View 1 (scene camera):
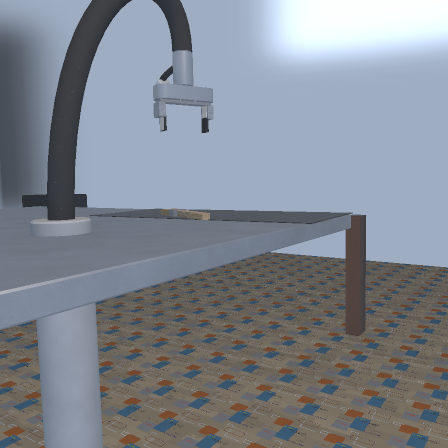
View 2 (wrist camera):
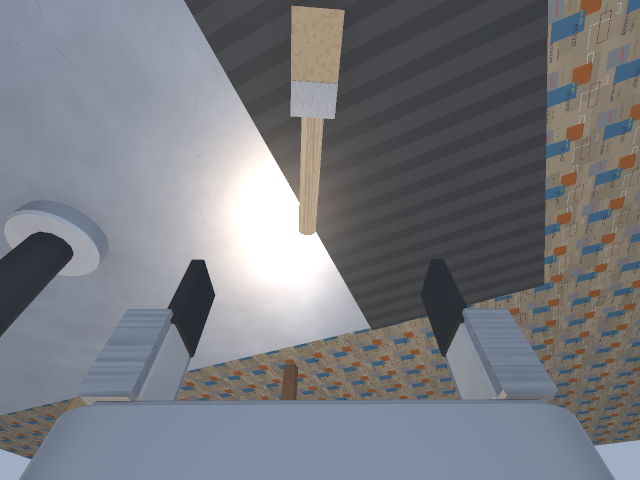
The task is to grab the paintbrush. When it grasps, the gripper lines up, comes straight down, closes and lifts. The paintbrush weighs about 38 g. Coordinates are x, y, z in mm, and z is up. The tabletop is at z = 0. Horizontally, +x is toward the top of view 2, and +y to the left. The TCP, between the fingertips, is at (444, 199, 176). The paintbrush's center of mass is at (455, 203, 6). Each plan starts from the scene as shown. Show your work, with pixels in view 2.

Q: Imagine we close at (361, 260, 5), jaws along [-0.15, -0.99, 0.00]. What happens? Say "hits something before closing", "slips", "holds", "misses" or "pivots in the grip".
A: Open fingertips: (214, 213) and (303, 223)
Their height above the table: 5 mm
Way in: a finger hits the paintbrush at (306, 234).
Answer: hits something before closing

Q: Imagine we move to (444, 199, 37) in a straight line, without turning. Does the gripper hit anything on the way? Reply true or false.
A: Path of the gripper's tip: (318, 277) to (317, 153)
Height above the table: 176 mm to 37 mm
Nothing is in the way.
Answer: false

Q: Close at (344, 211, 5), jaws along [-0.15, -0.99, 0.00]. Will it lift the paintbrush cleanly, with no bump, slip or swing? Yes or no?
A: Open fingertips: (264, 226) and (348, 236)
Their height above the table: 5 mm
Way in: clear.
The fingers overlap it by 7 mm from their tips.
Width at the pads: 17 mm
Once gripped, the pads press on it head-on.
Weight: about 38 g
Center of mass: (312, 126), 107 mm horizontally from the middle of where it's gripped
The pads can hold that.
Answer: Yes

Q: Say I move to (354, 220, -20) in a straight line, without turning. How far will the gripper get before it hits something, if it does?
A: Path of the gripper's tip: (318, 277) to (299, 211)
Height above the table: 176 mm to -20 mm
After 196 mm, a finger hits the table at (254, 205).
Answer: About 196 mm

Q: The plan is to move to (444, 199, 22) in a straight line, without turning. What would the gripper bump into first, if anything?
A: Path of the gripper's tip: (318, 277) to (317, 145)
Height above the table: 176 mm to 22 mm
Nothing is in the way.
Answer: Nothing
